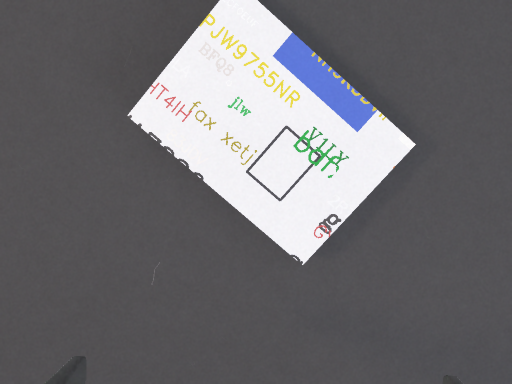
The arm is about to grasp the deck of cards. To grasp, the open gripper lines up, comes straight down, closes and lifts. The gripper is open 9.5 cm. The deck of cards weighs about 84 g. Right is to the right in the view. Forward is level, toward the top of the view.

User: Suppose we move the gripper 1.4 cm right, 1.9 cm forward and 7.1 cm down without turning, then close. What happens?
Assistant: It slips out as the fingers close.

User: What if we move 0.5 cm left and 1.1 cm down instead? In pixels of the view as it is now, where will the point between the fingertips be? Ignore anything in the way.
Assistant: [247, 355]

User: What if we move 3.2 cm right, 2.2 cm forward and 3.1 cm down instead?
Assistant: [363, 261]

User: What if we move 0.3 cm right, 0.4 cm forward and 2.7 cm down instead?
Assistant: [273, 320]

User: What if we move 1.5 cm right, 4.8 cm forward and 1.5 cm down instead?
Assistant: [317, 191]
